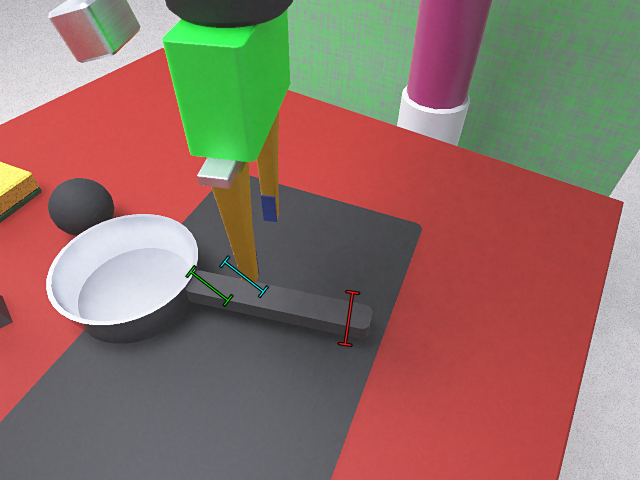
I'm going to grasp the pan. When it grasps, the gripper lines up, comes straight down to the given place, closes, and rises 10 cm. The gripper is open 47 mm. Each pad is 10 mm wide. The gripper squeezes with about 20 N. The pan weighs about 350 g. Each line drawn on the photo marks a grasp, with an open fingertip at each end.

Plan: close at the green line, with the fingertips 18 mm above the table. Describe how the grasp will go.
A finger hits the pan on the way in.
